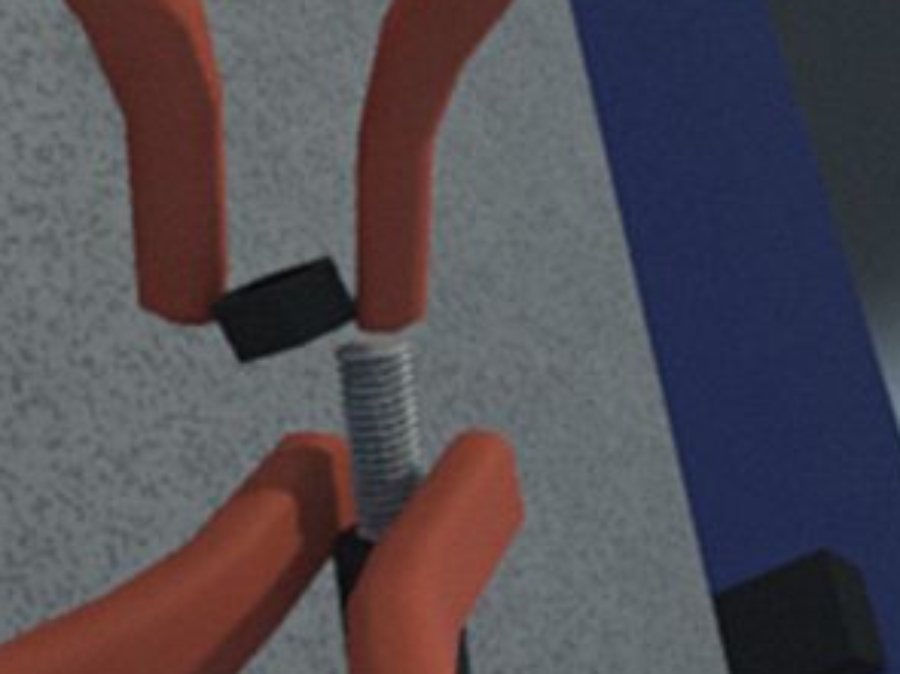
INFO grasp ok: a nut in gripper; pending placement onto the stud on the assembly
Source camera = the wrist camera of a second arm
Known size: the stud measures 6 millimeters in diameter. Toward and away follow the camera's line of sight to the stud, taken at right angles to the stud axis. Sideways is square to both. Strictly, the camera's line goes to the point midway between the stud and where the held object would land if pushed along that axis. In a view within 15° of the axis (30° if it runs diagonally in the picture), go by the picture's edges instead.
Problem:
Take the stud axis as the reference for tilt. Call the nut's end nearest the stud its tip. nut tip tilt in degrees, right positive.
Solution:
17
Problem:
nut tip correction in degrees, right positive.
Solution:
-17
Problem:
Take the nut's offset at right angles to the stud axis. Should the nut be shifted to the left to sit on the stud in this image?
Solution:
No
